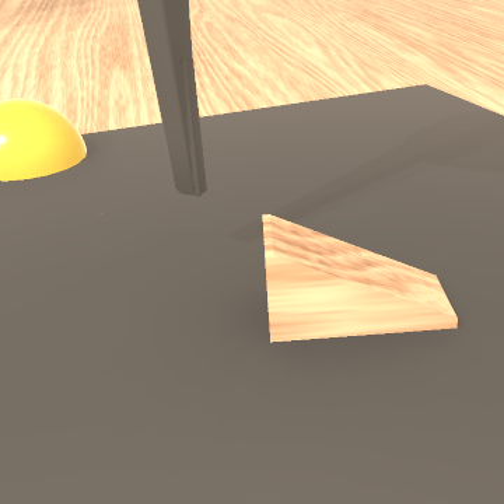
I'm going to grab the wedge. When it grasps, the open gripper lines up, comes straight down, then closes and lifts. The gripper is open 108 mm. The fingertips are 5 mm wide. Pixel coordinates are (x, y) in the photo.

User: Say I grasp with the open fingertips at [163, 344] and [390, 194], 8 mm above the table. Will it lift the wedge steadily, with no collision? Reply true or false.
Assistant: false
